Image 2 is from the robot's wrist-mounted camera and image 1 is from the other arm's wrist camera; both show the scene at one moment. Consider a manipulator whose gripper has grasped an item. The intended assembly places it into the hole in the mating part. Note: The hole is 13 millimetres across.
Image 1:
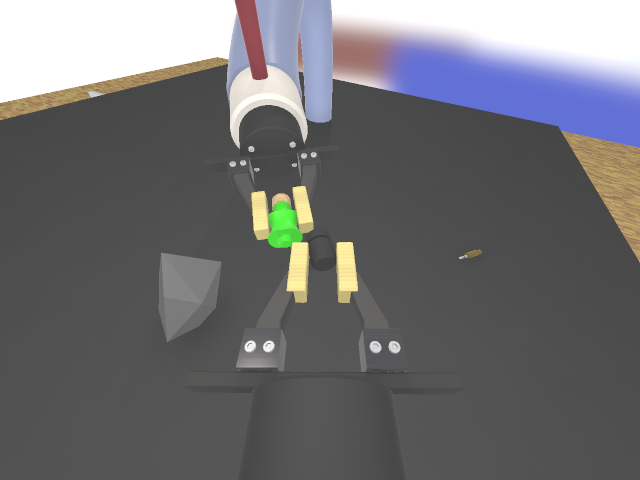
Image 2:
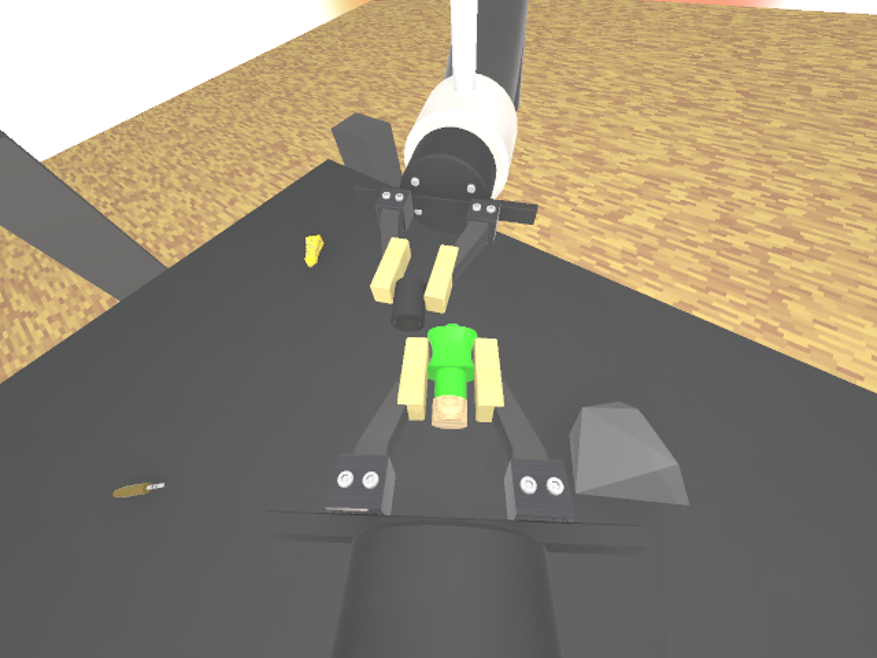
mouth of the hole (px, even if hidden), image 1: (317, 236)
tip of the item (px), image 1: (286, 244)
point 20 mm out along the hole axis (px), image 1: (312, 217)
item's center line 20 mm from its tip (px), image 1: (283, 224)
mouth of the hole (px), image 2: (407, 323)
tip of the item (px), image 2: (452, 327)
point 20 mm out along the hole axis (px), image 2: (403, 360)
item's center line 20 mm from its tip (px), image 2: (451, 364)
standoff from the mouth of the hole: 0.2 mm
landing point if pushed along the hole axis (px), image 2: (452, 326)
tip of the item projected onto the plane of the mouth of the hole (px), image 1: (286, 244)

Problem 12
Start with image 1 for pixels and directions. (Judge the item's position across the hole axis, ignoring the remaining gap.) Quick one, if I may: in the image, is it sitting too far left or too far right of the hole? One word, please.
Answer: left

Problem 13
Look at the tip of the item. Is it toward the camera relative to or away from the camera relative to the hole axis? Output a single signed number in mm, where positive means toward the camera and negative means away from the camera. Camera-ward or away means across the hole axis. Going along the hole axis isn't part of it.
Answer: -1.3

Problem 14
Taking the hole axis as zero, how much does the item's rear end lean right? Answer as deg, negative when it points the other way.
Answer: 1
